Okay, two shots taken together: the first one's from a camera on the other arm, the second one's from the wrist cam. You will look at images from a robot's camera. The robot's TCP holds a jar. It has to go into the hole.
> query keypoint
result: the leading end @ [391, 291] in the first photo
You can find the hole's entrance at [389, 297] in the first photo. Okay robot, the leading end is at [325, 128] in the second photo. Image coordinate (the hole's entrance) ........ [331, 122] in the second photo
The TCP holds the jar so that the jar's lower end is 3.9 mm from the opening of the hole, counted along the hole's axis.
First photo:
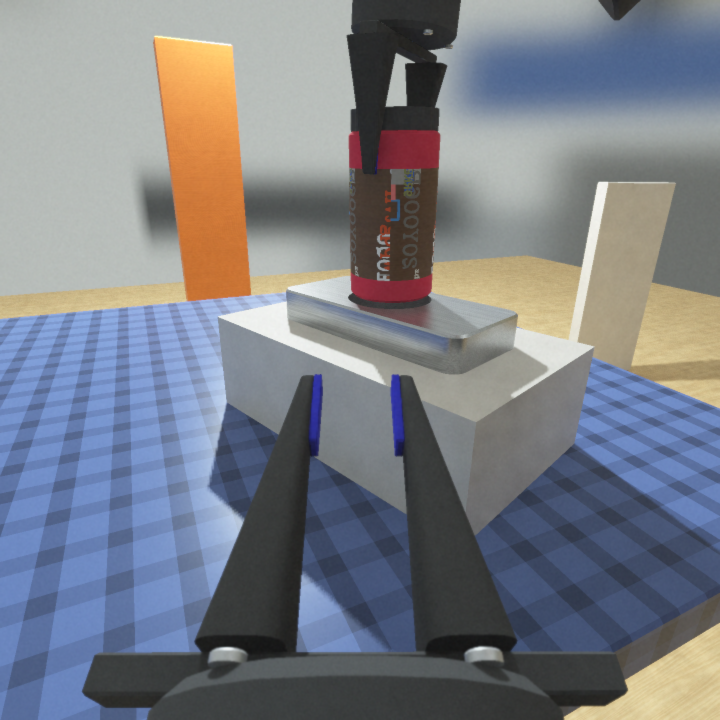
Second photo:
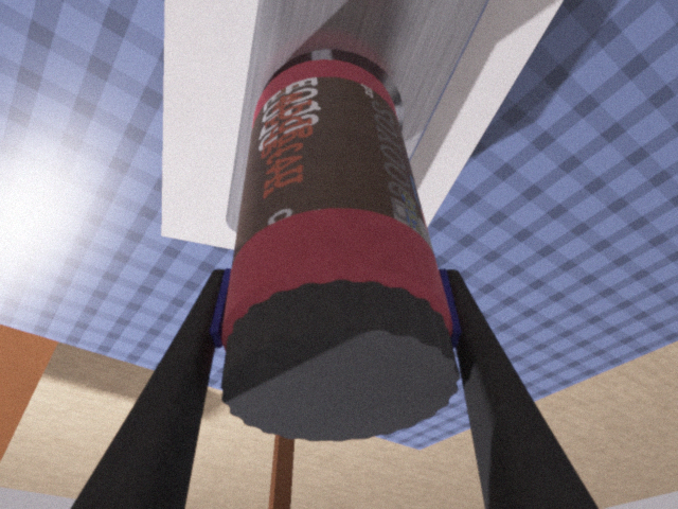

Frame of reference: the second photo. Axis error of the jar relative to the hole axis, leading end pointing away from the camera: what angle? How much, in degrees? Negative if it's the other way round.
0

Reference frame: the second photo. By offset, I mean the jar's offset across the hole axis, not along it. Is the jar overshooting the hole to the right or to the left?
left

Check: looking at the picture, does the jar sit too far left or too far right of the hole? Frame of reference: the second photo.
Too far left
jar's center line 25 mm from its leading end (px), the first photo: [391, 256]
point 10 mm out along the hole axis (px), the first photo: [390, 283]
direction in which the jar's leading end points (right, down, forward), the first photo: [0.01, 0.91, 0.41]
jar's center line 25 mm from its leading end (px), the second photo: [327, 165]
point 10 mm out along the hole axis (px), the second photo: [330, 136]
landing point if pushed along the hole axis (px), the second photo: [325, 122]
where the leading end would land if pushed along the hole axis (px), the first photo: [390, 297]
